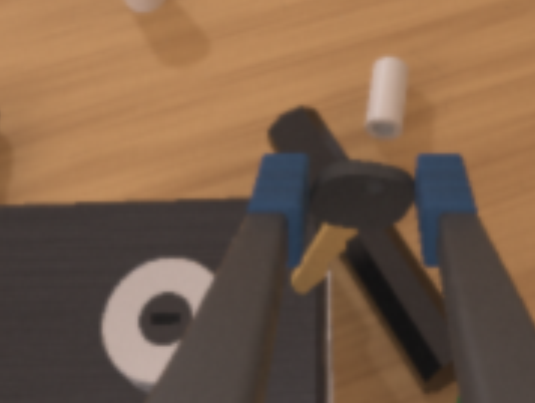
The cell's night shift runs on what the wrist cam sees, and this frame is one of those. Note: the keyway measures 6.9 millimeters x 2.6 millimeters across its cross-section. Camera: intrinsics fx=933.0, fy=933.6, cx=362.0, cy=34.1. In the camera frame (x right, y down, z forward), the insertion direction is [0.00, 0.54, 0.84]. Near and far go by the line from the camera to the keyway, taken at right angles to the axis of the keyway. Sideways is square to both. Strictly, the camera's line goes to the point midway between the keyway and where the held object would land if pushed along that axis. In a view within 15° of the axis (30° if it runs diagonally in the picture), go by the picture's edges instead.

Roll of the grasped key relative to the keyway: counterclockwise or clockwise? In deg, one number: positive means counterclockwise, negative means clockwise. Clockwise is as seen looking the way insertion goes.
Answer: -2
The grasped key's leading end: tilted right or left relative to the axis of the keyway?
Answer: Left
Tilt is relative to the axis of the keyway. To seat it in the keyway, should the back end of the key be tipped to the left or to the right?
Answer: left
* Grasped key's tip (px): (301, 288)
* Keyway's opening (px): (165, 318)
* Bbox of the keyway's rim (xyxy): [150, 312, 181, 324]
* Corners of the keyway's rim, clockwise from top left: (151, 313), (181, 312), (180, 323), (150, 324)
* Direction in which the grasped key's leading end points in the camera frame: [-0.34, 0.64, 0.69]
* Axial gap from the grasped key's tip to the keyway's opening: 12.3 mm
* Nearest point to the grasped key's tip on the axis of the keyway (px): (155, 302)
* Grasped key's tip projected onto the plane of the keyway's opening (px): (304, 304)
